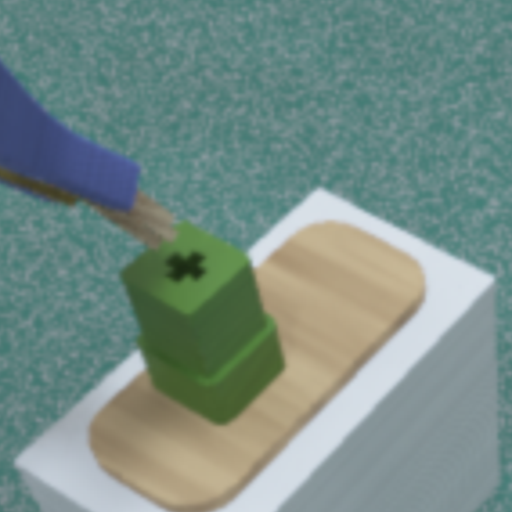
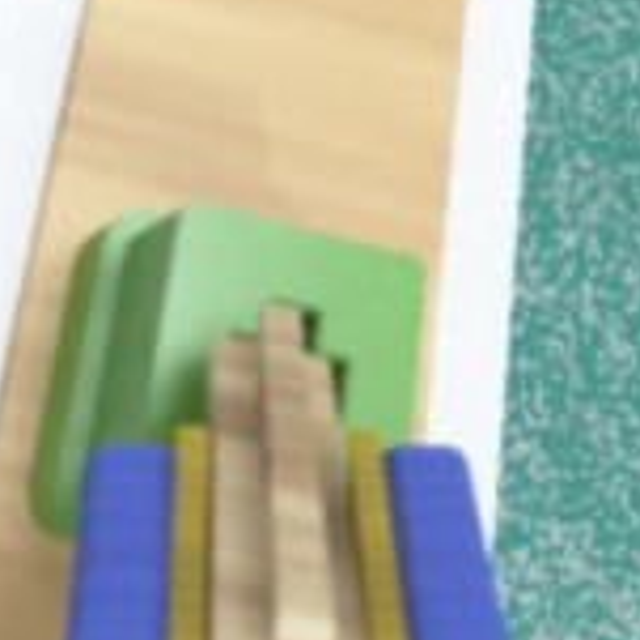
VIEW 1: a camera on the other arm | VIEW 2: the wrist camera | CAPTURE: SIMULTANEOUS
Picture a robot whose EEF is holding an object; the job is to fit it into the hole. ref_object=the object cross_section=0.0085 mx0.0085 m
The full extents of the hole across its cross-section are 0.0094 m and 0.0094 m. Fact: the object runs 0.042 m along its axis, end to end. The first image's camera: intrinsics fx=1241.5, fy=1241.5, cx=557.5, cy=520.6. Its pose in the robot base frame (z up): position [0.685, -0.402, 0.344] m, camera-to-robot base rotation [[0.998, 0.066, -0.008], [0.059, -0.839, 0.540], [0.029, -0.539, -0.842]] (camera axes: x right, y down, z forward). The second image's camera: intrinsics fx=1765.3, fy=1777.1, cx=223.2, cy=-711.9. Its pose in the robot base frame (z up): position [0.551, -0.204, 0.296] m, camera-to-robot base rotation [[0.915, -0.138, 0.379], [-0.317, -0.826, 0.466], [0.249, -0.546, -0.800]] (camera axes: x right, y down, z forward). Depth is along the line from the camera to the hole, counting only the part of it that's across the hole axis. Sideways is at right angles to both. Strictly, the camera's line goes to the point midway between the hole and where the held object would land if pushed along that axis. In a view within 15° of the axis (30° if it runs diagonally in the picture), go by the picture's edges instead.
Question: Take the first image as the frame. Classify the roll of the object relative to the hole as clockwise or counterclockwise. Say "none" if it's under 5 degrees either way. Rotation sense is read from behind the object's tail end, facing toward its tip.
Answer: none
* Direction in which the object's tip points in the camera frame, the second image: [0.00, 0.18, 0.98]
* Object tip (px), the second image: [268, 366]
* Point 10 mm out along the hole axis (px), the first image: [175, 232]
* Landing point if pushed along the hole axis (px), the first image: [170, 260]
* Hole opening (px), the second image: [287, 376]
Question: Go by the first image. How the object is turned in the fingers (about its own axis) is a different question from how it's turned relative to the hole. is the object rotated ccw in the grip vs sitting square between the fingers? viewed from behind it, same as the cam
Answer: no
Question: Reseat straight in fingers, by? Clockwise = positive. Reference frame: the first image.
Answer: -12.6°
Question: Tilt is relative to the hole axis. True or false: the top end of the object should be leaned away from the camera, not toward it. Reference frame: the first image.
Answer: True
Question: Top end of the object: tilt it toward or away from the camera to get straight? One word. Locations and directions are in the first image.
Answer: away
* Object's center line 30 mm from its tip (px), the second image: [281, 585]
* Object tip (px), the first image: [161, 231]
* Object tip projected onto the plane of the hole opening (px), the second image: [239, 373]
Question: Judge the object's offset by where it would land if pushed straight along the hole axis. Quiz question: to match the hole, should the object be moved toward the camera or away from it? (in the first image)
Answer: Toward it
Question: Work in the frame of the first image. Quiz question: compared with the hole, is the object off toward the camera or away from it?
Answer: Away from it
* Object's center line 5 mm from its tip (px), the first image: [146, 221]
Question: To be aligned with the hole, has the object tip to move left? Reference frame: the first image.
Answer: No
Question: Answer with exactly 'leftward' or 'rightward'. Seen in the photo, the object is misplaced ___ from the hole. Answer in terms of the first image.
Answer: leftward
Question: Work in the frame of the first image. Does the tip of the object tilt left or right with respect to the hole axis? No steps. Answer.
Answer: Right
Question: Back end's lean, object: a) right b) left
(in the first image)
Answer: b
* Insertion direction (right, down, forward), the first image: [-0.03, 0.54, 0.84]
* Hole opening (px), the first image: [185, 265]
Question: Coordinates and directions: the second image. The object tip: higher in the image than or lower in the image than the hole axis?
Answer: Higher
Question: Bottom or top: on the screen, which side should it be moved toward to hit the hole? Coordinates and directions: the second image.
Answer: bottom
